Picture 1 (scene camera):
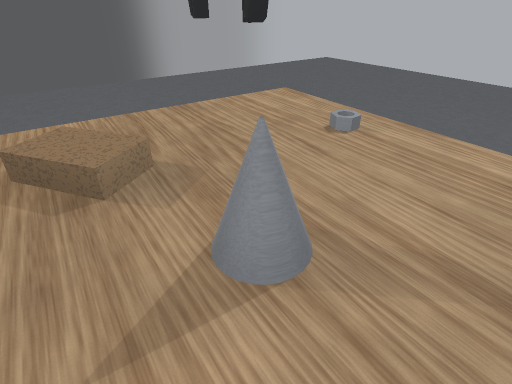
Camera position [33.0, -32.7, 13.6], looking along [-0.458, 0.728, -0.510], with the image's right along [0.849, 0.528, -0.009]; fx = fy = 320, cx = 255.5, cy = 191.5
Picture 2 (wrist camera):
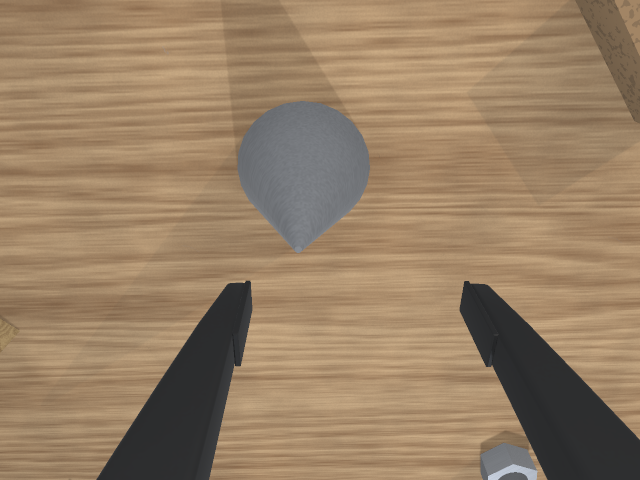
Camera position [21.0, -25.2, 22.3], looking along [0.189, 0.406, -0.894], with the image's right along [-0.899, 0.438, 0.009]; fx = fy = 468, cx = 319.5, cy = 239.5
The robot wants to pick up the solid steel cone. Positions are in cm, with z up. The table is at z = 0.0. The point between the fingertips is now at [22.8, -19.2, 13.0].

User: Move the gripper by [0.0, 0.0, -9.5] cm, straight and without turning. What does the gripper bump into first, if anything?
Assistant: The solid steel cone

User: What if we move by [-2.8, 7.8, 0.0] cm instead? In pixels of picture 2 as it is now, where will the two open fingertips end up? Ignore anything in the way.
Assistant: [467, 458] and [635, 458]

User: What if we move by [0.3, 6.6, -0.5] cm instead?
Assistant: [353, 452] and [516, 452]
